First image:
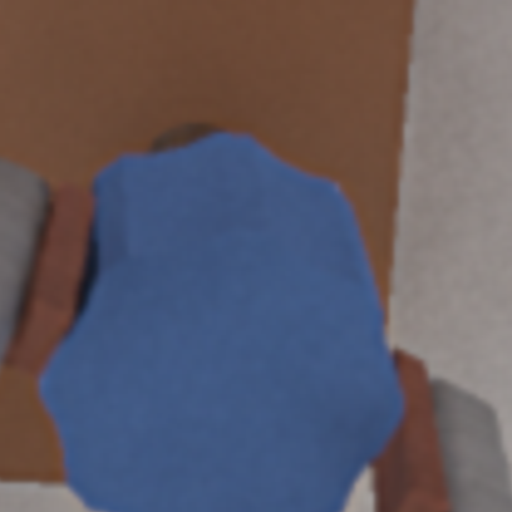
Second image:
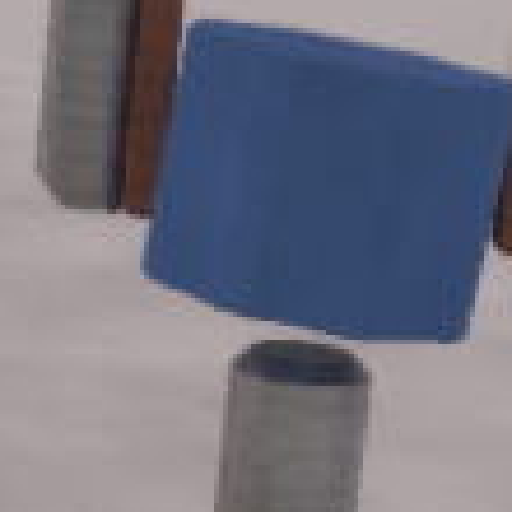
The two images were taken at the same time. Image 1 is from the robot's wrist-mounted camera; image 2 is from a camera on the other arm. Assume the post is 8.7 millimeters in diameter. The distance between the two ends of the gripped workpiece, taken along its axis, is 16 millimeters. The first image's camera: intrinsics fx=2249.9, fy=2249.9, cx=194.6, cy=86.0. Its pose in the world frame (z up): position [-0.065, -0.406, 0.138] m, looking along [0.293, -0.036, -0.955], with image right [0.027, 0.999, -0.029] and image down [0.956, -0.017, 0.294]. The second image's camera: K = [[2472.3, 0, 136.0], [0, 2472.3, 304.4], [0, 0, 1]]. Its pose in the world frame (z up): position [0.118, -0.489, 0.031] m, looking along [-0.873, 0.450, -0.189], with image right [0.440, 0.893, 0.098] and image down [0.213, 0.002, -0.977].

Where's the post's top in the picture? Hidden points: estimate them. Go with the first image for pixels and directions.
[184, 319]
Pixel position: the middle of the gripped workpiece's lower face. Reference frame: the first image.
[208, 284]
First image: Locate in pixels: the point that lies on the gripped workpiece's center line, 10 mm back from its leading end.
[217, 355]
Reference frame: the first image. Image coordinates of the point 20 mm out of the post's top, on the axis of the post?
[172, 456]
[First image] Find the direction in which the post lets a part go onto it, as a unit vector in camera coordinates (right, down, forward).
[0.03, -0.29, 0.96]
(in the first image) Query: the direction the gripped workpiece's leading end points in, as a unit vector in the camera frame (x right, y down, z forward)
[-0.05, -0.34, 0.94]
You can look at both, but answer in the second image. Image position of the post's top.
[303, 351]
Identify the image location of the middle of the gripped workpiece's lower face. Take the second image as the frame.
[304, 299]
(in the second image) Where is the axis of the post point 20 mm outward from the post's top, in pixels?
[340, 22]
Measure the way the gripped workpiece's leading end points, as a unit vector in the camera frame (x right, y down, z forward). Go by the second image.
[-0.19, 0.96, 0.20]
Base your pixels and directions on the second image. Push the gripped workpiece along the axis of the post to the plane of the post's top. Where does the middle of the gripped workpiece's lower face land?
[299, 338]
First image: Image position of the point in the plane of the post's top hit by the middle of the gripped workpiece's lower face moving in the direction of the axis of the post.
[208, 270]
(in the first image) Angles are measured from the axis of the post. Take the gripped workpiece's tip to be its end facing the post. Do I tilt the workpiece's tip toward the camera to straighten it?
No.
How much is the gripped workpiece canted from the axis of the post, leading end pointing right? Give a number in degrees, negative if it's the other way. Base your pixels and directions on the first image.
-4.7
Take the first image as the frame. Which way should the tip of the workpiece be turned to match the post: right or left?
Right
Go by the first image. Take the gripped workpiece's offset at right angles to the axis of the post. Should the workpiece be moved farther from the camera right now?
Yes
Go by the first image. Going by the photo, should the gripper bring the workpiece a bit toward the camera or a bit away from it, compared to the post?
A bit away from the camera, 3.6 mm.
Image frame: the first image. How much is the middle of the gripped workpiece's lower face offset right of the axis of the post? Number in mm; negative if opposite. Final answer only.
1.4
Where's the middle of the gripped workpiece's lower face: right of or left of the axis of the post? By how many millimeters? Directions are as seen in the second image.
Left, 0.3 mm
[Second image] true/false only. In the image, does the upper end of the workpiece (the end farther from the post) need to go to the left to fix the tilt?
true
